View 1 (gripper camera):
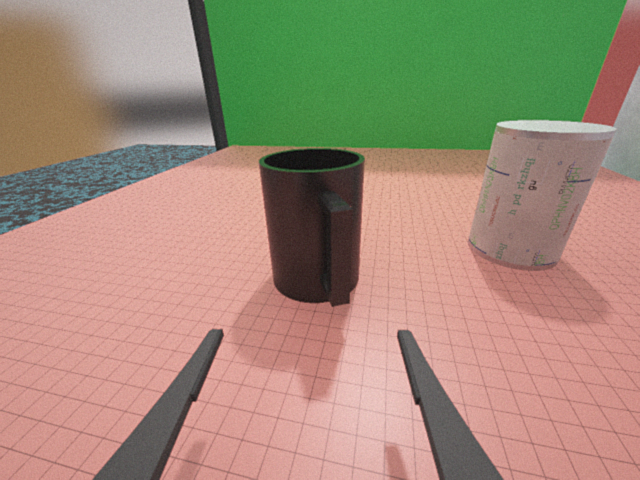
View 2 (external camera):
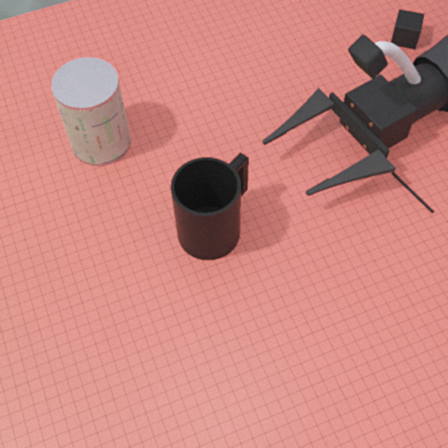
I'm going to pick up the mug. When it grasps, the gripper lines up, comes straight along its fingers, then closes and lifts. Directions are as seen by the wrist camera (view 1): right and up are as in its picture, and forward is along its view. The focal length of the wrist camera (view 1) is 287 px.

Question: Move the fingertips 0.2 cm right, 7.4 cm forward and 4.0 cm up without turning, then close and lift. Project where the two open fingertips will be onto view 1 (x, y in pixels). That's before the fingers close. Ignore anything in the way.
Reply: [261, 243] and [372, 242]

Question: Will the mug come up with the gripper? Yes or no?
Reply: Yes

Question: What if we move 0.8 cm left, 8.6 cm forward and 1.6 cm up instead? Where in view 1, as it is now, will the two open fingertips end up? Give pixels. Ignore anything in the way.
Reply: [251, 274] and [355, 273]

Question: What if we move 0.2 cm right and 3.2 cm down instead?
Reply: [227, 400] and [400, 403]

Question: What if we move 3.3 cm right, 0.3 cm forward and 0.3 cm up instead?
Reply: [295, 323] and [466, 324]
